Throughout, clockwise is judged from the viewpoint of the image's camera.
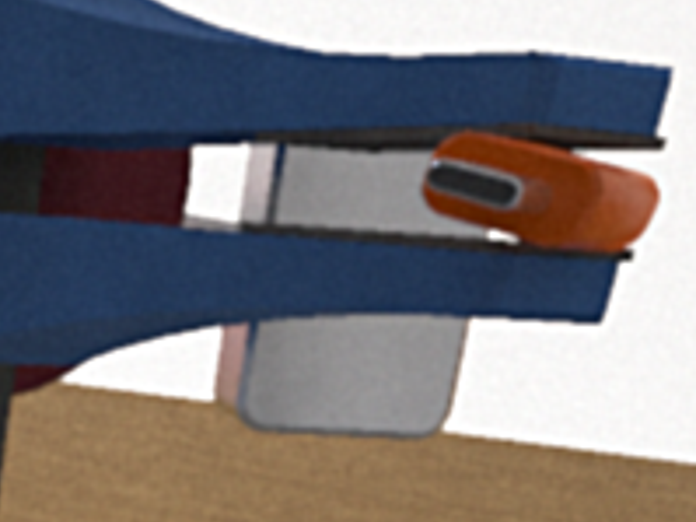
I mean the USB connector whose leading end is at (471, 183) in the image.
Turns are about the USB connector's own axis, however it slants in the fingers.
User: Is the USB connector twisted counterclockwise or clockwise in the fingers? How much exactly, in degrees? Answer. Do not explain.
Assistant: Clockwise, 12°

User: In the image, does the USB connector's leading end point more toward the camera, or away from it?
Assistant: Toward

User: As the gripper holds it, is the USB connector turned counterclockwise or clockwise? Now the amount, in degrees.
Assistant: Clockwise, 12°
